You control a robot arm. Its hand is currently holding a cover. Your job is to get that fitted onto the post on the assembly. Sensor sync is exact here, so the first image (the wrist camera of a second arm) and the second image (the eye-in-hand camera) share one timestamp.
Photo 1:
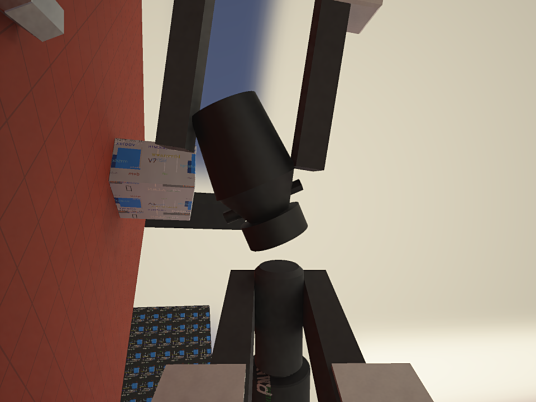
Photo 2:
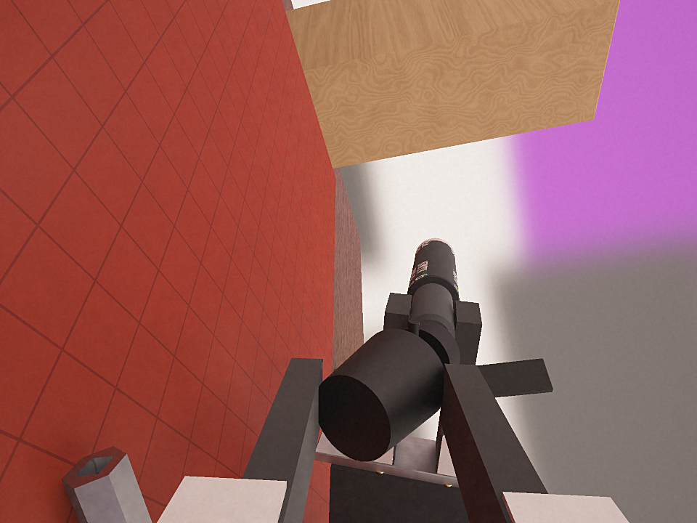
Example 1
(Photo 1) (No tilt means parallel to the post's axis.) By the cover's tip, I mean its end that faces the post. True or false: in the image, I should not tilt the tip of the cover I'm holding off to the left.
False
